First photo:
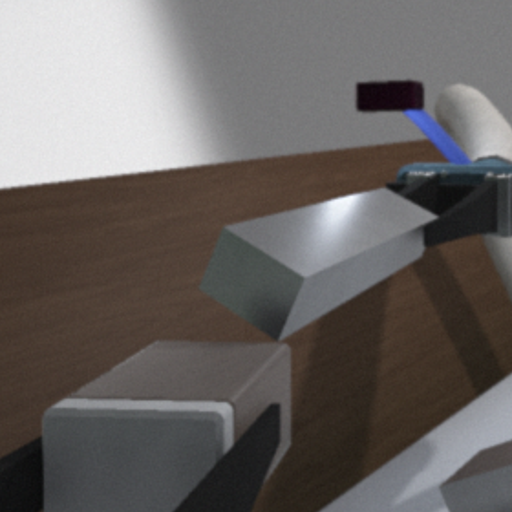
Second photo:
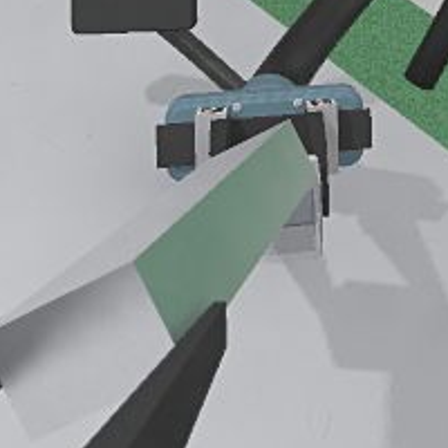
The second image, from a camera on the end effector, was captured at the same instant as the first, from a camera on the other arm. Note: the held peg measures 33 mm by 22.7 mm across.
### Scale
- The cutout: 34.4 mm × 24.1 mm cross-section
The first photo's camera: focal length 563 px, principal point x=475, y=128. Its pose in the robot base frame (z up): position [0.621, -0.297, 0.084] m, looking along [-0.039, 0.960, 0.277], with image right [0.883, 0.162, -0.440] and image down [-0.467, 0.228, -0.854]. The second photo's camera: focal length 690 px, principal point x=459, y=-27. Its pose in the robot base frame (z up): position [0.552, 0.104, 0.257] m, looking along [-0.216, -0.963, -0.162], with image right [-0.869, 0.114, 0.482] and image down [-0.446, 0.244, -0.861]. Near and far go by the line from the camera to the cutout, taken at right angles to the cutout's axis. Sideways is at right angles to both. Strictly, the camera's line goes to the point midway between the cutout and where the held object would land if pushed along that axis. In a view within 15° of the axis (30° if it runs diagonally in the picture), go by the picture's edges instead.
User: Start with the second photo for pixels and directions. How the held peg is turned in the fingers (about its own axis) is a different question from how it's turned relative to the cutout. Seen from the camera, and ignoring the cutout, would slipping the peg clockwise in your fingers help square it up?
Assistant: Yes

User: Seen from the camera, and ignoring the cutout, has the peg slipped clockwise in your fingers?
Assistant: No

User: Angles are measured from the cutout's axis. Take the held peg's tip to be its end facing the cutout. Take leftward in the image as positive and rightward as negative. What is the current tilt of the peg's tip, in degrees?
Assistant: -14°

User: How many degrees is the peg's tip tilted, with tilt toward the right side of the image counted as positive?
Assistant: 14°

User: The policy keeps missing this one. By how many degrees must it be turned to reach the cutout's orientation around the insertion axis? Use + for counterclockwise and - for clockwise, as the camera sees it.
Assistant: -25°

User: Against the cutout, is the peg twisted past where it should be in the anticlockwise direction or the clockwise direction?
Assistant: anticlockwise

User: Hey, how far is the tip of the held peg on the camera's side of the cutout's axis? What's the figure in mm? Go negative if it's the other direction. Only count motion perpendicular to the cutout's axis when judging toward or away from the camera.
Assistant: 27

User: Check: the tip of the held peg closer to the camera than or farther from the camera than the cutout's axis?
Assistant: closer

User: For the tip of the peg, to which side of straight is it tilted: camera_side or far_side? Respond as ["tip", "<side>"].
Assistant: ["tip", "camera_side"]

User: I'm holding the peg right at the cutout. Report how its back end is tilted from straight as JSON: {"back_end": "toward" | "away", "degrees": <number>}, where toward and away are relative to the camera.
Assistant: {"back_end": "away", "degrees": 2}

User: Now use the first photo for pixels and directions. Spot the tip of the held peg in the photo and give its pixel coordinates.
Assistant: x=250, y=283

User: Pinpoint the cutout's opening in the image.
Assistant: x=221, y=394

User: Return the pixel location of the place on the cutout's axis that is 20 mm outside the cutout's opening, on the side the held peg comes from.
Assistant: x=251, y=365

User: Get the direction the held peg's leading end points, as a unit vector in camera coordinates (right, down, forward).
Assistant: [-0.28, 0.00, -0.96]

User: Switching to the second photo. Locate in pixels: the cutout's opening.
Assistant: x=269, y=225

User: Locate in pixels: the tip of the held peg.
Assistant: x=262, y=167

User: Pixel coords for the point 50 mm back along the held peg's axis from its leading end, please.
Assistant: x=212, y=218

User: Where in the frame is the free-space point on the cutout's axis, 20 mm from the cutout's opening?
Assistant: x=267, y=245

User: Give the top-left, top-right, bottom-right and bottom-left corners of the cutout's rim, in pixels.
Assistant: x=221, y=198, x=313, y=189, x=315, y=250, x=222, y=261

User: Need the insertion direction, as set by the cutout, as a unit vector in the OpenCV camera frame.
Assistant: [-0.23, -0.01, 0.97]

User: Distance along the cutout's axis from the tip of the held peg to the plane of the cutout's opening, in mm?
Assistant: 16 mm

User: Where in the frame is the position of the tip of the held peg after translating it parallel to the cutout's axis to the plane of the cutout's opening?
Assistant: x=264, y=155

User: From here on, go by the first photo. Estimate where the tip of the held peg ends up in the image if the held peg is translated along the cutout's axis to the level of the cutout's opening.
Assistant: x=224, y=299

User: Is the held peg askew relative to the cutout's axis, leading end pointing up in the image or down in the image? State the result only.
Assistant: up

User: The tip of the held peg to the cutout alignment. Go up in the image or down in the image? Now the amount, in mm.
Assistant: down, 21 mm

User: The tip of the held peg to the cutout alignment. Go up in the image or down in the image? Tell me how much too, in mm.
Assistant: down, 21 mm

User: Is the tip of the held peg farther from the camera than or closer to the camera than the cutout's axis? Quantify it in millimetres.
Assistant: closer, 18 mm

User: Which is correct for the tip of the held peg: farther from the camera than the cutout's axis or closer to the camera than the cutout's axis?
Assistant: closer
